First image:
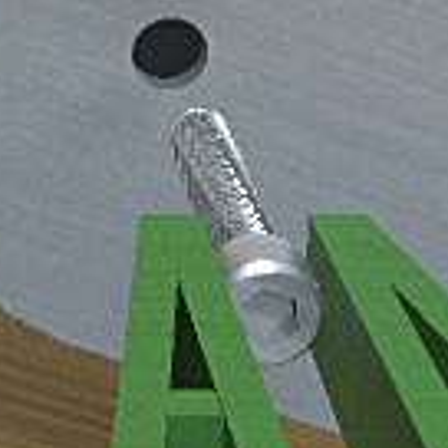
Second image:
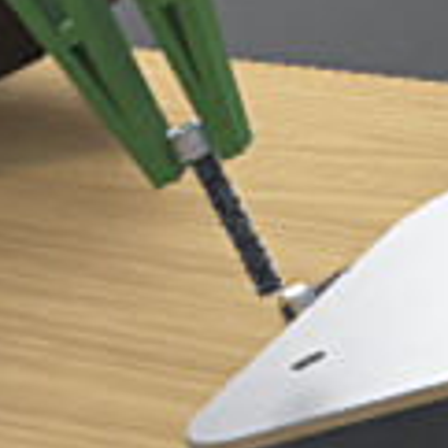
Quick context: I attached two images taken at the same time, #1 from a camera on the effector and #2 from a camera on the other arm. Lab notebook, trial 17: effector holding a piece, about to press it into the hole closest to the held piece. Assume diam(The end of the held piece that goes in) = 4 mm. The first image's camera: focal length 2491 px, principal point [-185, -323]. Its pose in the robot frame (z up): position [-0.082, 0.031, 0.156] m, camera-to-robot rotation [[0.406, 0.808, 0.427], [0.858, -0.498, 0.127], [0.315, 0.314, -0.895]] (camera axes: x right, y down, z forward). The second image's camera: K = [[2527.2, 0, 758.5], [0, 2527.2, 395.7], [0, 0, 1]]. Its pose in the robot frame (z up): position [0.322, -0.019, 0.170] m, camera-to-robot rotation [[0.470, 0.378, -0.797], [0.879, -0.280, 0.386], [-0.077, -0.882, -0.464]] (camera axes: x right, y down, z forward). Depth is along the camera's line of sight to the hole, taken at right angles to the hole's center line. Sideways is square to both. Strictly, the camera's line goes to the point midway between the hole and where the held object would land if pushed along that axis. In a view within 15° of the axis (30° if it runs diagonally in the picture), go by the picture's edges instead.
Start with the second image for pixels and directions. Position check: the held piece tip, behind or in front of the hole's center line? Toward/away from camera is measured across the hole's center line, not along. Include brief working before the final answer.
The second image: tip at [272, 292], hole at [308, 361]
The first image: tip at [199, 136], hole at [169, 53]
Let g be the gap along the axis, d the offset away from the second image's camera, and s the offset to the right in the second image
s ≈ 0.0 mm
In the second image it looks 10.2 mm out along the axis: 0.97 g + 0.25 d = 10.2
In the first image it looks 5.5 mm out along the axis: 0.38 g - 0.92 d + 0.06 s = 5.5
Solving: g = 10.9 mm, d = -1.5 mm
Answer: In front
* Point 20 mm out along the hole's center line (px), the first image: [216, 175]
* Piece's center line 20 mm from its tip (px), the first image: [253, 278]
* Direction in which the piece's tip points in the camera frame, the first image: [0.00, -0.22, 0.98]
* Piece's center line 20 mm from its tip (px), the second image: [202, 158]
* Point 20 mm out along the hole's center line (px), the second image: [240, 230]
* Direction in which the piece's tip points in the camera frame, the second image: [0.39, 0.86, 0.33]
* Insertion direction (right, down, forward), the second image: [0.39, 0.86, 0.33]
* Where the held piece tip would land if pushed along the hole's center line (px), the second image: [309, 363]
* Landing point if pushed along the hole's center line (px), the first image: [175, 72]
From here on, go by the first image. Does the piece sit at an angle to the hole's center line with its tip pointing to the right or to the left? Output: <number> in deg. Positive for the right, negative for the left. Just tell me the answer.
0
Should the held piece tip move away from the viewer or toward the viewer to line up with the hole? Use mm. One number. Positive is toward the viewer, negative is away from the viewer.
1.4
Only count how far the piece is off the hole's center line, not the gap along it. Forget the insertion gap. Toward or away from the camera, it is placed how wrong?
Too far away from the camera
